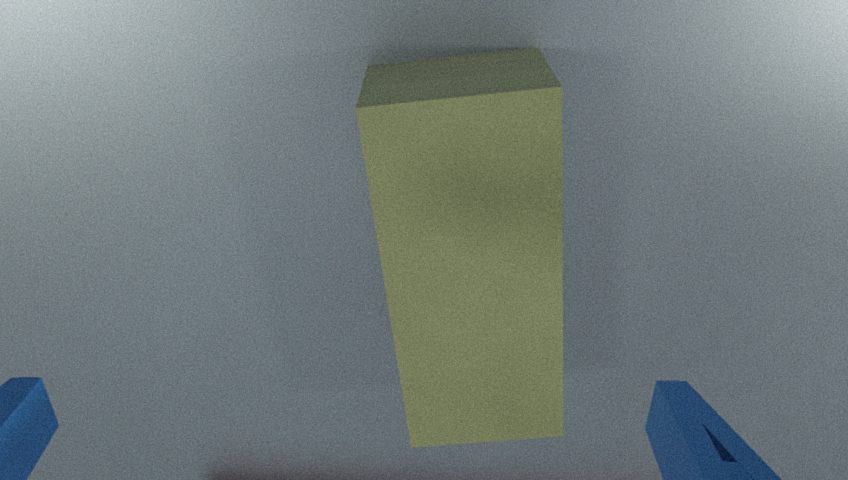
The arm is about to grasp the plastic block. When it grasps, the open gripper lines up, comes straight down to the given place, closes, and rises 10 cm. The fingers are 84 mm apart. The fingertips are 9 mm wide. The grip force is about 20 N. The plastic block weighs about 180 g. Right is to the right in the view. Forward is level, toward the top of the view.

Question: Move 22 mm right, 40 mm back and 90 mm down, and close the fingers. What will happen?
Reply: It's held firmly, and lifts cleanly.
